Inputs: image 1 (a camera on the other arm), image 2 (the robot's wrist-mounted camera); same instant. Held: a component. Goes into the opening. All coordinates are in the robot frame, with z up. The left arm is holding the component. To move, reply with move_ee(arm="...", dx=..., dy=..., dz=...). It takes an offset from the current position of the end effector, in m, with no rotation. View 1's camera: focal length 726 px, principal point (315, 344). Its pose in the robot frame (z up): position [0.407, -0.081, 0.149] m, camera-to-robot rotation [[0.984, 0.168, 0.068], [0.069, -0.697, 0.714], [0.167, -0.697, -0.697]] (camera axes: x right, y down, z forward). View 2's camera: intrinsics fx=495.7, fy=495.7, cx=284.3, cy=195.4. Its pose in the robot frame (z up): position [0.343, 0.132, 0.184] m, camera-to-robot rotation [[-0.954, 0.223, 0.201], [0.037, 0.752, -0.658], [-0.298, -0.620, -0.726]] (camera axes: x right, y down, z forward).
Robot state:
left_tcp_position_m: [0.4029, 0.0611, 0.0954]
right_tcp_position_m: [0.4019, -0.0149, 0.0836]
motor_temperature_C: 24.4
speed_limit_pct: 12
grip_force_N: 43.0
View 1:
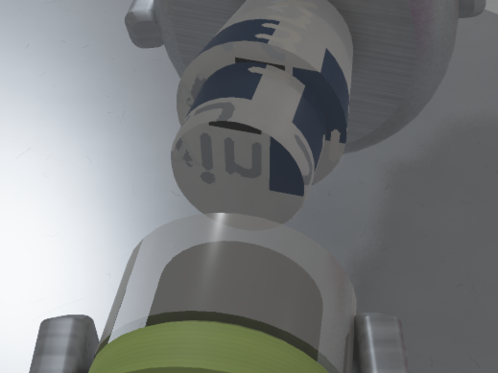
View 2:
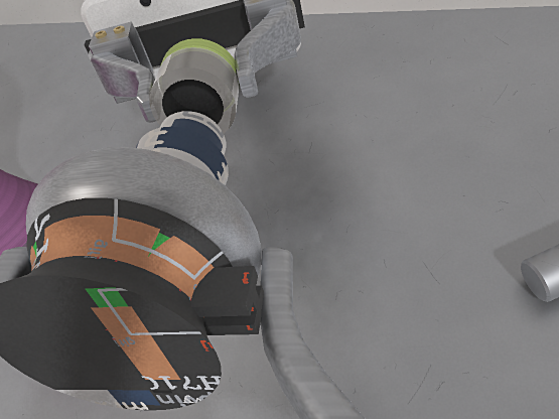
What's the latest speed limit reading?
12%

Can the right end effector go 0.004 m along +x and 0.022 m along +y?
move_ee(arm="right", dx=0.0040, dy=0.0220, dz=0.0000)

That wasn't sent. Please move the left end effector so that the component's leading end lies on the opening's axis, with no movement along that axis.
move_ee(arm="left", dx=0.0041, dy=0.0001, dz=-0.0012)
